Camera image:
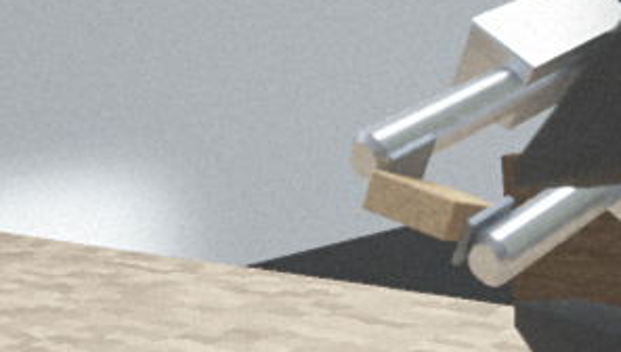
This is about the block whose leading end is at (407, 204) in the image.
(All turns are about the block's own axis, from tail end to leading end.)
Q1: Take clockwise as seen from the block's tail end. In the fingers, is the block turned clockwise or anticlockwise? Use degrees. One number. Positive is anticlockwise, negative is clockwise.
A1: -18.2

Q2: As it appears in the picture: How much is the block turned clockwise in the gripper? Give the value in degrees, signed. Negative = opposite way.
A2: -18.2
